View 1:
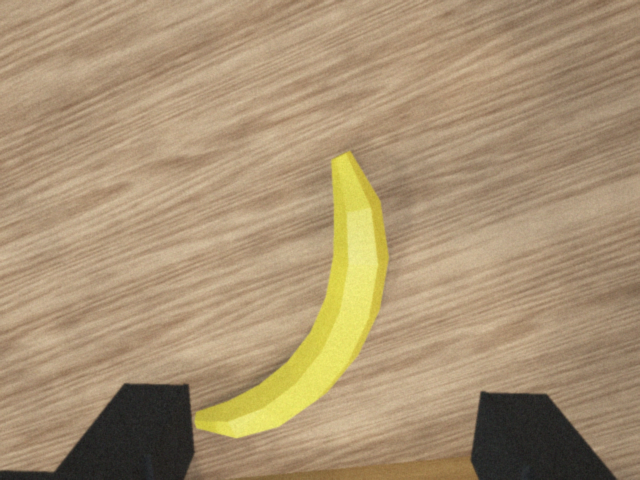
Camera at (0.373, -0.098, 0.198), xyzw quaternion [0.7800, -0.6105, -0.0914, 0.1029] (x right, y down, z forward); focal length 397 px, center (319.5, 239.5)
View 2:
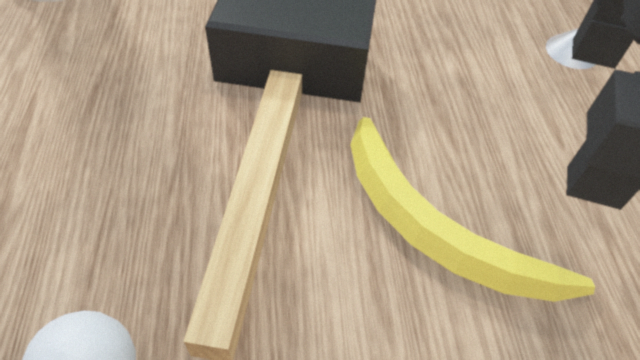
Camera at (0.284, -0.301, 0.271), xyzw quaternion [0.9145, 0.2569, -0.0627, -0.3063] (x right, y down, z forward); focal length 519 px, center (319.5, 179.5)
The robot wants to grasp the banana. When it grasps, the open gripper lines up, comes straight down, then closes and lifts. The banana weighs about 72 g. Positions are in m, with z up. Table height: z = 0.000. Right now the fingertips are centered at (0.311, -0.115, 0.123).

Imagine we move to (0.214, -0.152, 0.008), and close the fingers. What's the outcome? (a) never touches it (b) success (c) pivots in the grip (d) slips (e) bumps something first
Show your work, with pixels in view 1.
Open fingertips: (295, 428) and (406, 431)
Their height above the table: 0.008 m
Way in: a finger hits the banana at (267, 428).
Answer: e
